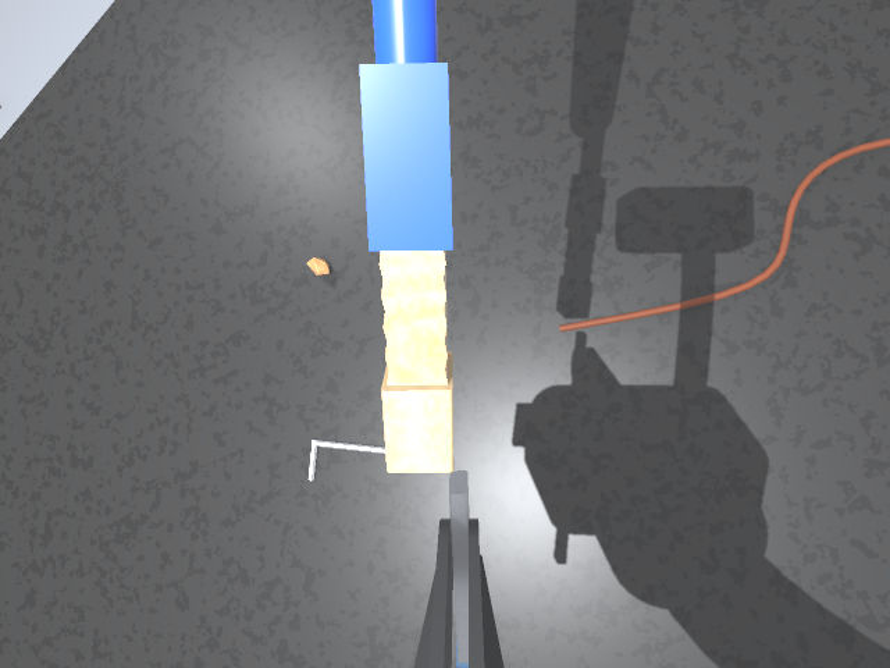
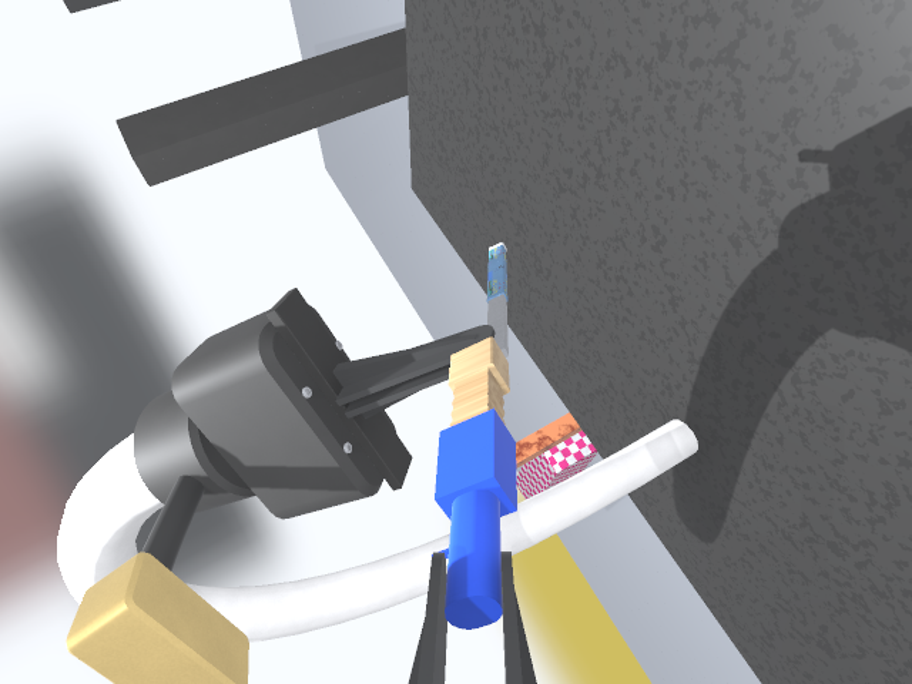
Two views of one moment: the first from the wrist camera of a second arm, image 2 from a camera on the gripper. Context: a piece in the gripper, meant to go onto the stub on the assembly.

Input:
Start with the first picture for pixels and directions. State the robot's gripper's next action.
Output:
Move the piece 8 mm right and 3 mm away from the camera. Then slide it straight on.
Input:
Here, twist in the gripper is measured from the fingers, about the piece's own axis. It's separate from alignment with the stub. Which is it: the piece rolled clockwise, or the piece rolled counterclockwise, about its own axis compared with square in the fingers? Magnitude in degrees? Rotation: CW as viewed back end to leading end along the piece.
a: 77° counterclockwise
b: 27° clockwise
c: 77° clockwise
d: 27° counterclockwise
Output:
d
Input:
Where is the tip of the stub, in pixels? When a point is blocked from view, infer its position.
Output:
[458, 481]
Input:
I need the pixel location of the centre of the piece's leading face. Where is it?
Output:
[422, 448]
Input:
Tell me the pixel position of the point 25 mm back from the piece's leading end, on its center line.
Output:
[418, 346]
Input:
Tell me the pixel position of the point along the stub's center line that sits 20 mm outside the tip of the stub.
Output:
[455, 408]
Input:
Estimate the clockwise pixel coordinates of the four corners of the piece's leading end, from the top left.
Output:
[394, 426], [453, 426], [453, 473], [386, 474]
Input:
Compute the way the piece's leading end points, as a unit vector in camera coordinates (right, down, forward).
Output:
[0.02, 0.92, 0.39]
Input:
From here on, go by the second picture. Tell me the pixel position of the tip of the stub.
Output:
[497, 356]
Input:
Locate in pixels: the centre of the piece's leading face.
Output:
[479, 359]
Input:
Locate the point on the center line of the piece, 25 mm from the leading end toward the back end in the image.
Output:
[478, 396]
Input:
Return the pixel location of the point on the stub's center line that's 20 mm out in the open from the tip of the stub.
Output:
[497, 381]
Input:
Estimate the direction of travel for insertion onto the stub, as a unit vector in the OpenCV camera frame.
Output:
[0.06, -0.47, 0.88]
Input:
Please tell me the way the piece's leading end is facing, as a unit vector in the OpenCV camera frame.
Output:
[0.05, -0.49, 0.87]
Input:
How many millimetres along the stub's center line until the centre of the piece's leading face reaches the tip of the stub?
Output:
12 mm
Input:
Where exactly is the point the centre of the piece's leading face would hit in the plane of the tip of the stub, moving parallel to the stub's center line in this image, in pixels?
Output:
[480, 344]
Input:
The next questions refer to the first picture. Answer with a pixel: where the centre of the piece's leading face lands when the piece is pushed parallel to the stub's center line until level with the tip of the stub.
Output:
[425, 492]
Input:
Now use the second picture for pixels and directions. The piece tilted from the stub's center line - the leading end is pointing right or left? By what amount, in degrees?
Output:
1° left
